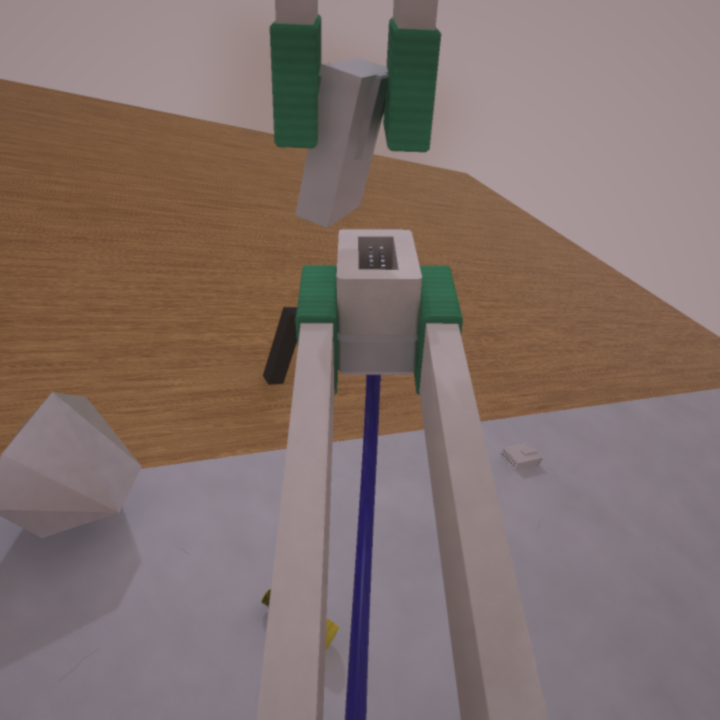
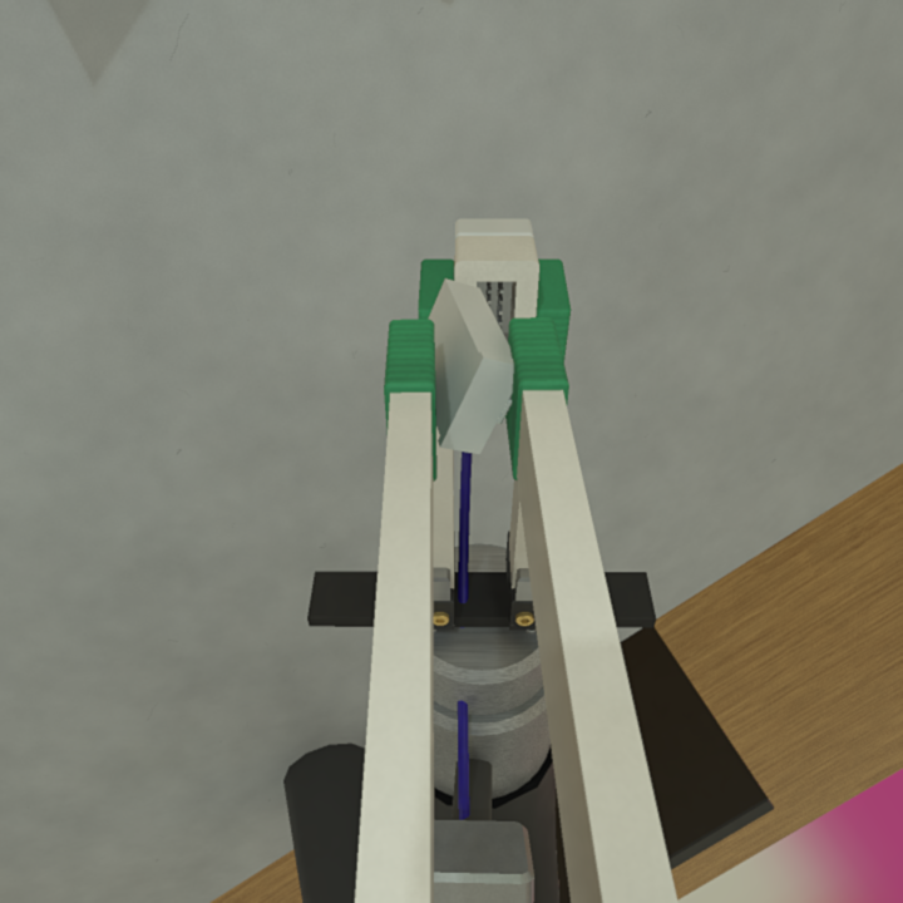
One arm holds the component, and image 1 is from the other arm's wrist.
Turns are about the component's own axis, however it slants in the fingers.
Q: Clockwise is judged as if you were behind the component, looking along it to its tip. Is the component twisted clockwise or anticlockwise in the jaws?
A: clockwise

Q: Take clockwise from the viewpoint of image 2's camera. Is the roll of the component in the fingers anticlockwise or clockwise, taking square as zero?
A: clockwise
